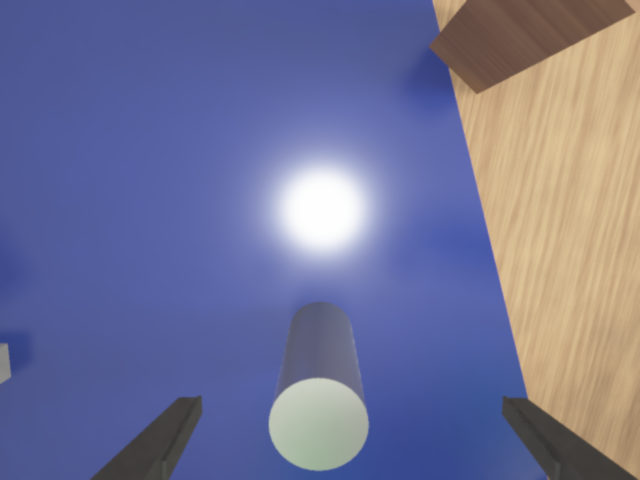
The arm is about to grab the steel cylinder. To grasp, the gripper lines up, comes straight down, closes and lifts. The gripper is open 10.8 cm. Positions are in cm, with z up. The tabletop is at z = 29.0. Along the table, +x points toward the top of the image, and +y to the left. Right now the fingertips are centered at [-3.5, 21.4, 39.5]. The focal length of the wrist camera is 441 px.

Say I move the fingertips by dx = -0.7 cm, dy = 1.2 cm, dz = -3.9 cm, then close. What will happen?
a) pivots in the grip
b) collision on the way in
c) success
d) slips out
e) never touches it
c

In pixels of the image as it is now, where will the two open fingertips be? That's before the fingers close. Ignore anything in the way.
[199, 373] and [439, 374]

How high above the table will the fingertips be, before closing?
6.6 cm

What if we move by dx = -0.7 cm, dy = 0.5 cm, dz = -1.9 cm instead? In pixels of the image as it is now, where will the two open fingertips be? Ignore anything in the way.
[203, 396] and [470, 397]

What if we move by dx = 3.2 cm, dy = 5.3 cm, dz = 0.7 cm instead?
[36, 326] and [356, 326]

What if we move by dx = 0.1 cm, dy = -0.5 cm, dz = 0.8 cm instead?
[210, 414] and [525, 415]

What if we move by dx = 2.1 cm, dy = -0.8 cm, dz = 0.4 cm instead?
[219, 354] and [532, 354]

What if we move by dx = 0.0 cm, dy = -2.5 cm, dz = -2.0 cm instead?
[276, 379] and [543, 379]

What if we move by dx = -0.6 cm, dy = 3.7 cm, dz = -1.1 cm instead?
[116, 403] and [394, 404]
